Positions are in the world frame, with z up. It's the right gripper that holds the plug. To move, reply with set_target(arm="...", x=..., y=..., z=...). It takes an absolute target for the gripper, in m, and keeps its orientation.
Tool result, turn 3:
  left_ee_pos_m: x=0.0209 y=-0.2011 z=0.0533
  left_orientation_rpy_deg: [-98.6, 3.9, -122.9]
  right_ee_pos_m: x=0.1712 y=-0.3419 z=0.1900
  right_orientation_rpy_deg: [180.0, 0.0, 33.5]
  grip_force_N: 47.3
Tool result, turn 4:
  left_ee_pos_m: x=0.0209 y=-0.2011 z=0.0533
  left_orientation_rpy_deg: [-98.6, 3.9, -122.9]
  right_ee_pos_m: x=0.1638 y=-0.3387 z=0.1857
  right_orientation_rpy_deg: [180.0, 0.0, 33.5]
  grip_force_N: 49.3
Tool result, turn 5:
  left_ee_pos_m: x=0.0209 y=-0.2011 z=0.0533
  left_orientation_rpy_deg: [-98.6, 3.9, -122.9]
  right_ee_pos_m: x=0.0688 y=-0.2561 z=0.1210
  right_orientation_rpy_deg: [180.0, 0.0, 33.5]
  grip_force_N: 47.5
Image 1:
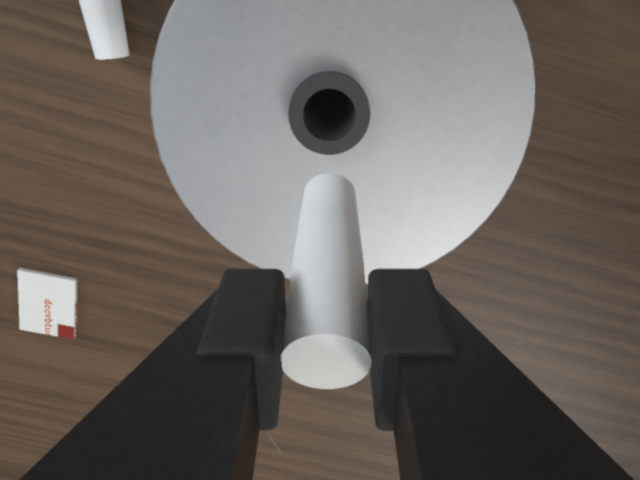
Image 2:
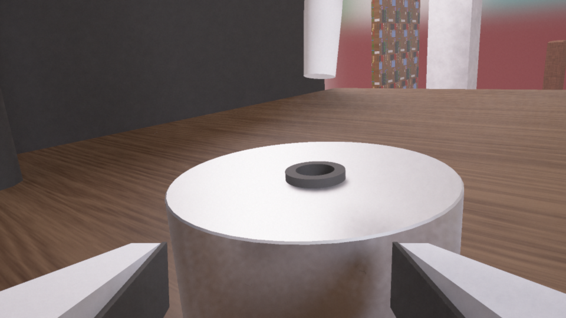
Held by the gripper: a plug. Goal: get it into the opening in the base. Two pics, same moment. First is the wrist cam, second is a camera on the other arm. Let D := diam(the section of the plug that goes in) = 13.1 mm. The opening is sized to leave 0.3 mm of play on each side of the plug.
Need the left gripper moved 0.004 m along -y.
set_target(arm="left", x=0.0209, y=-0.2051, z=0.0533)
